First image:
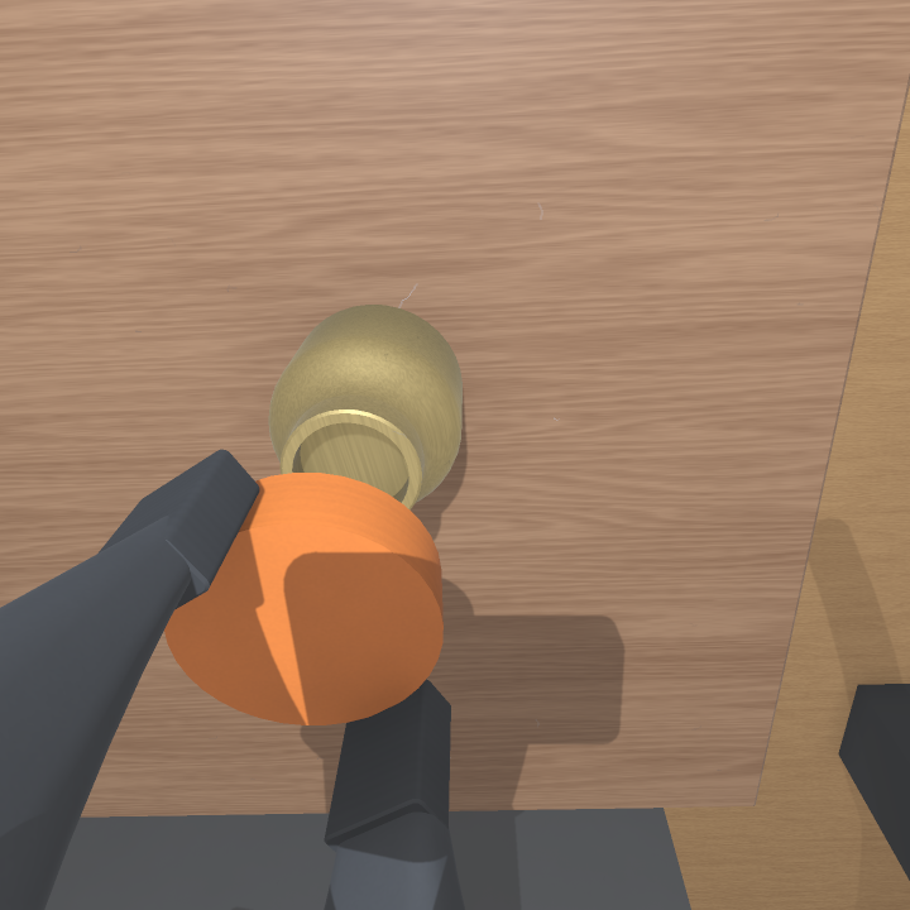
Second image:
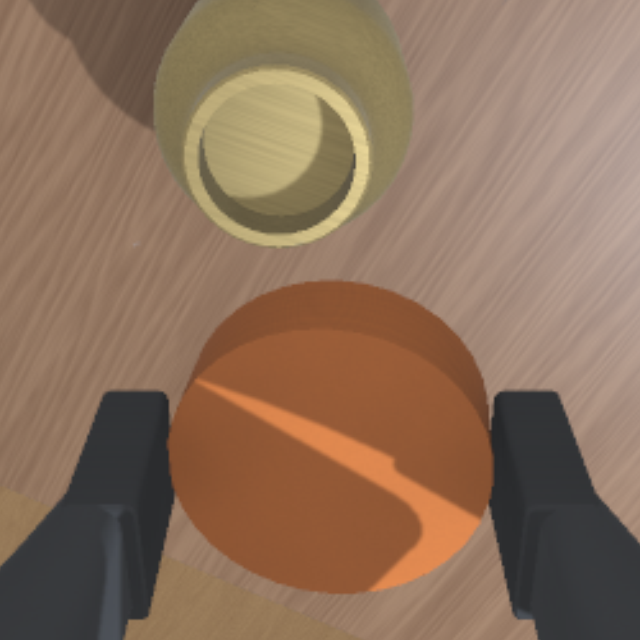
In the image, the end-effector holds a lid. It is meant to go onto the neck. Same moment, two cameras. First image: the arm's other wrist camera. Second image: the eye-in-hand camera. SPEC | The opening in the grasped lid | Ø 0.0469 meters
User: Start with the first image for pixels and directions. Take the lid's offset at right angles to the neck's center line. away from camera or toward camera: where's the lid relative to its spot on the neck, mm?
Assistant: toward camera, 22.0 mm

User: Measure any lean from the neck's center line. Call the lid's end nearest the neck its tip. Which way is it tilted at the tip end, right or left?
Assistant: left

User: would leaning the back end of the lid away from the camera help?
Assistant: no
